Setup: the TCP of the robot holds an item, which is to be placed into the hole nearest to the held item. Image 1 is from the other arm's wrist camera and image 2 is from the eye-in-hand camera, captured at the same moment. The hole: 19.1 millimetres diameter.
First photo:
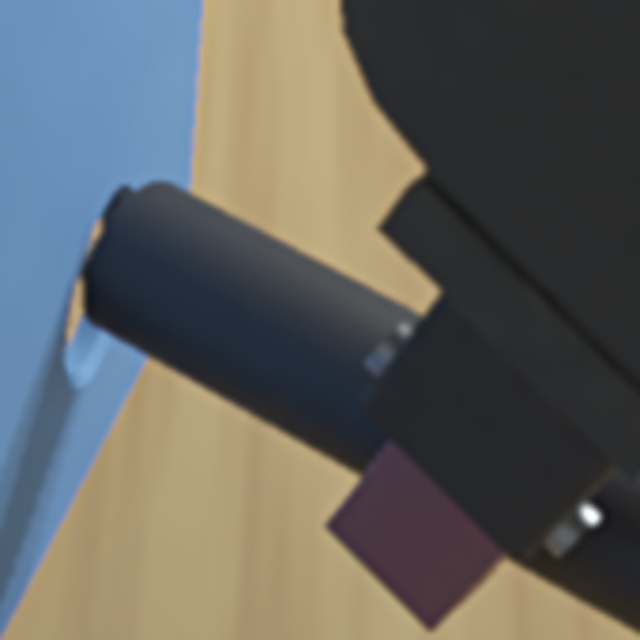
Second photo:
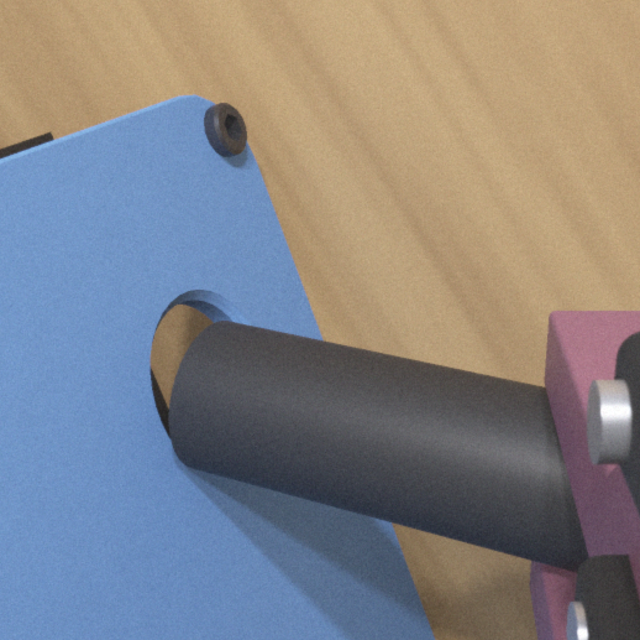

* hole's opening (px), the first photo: (102, 286)
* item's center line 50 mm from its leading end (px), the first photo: (553, 483)
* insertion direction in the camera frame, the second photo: [-0.86, 0.16, 0.48]
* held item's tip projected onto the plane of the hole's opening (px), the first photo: (104, 247)
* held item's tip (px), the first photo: (134, 255)
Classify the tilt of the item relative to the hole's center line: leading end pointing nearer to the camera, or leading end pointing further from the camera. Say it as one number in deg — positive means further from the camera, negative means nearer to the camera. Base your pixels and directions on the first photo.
17
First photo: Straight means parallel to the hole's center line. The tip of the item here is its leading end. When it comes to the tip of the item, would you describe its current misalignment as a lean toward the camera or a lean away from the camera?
Away
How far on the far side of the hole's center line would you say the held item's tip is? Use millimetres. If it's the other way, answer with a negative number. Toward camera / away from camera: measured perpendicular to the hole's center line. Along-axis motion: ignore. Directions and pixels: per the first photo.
-3.2
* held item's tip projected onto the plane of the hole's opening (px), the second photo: (190, 399)
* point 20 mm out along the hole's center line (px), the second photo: (365, 352)
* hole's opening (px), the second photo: (214, 381)
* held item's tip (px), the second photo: (213, 395)
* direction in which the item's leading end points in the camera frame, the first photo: [-0.76, -0.44, 0.48]
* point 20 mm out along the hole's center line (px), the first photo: (293, 334)
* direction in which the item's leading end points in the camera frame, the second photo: [-0.91, -0.19, 0.37]
